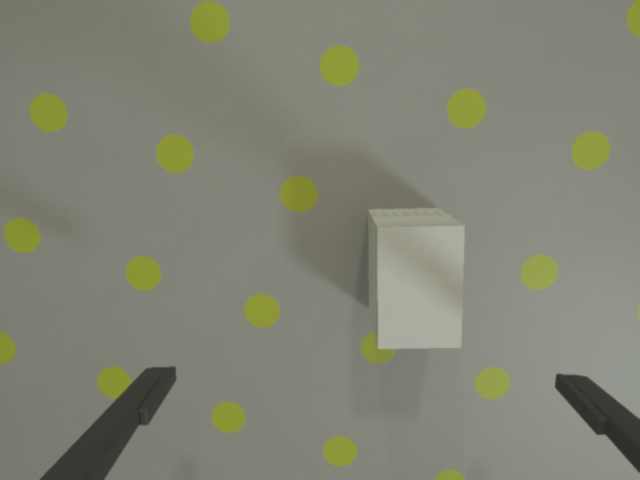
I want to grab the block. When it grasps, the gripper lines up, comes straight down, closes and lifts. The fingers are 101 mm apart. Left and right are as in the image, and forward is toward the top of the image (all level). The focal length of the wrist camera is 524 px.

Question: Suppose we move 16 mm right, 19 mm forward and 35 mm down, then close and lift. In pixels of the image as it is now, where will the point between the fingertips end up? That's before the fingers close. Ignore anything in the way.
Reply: (408, 273)

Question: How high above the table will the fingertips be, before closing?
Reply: 17 mm

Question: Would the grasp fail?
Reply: No.

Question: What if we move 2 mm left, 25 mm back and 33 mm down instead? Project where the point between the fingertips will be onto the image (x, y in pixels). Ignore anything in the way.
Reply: (349, 401)

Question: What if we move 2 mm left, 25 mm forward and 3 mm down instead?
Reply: (357, 281)
